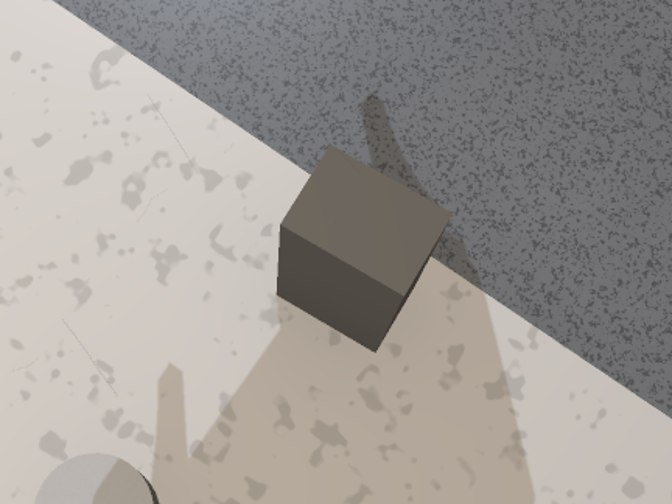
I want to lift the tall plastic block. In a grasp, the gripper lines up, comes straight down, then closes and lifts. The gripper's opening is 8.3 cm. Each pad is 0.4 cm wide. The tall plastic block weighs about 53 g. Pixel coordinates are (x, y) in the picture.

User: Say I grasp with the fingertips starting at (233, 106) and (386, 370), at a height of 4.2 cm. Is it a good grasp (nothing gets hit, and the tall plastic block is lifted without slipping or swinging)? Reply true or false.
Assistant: false
